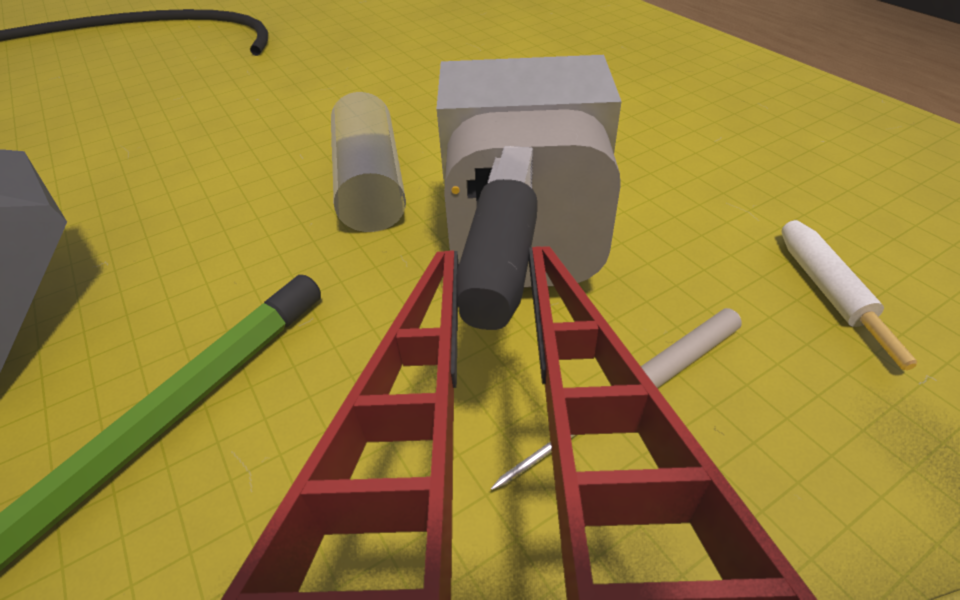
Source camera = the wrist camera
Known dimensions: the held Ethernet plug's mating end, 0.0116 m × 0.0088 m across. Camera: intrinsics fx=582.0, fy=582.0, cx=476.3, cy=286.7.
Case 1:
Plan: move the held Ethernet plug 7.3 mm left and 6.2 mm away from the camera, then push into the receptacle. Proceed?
No. Swing the held Ethernet plug's tail end 11 deg right, pivoting on its leading end. Then make that move, and slide it straight in.

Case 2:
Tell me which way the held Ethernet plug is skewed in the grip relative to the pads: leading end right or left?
right

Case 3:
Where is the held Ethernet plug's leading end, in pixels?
[518, 167]

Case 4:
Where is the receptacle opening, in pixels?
[490, 188]

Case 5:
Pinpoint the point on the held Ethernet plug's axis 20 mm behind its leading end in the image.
[505, 219]

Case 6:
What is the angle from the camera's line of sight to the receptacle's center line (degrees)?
35

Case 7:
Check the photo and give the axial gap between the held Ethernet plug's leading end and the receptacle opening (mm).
1.2

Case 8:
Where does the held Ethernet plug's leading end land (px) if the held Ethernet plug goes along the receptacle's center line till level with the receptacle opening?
[518, 164]
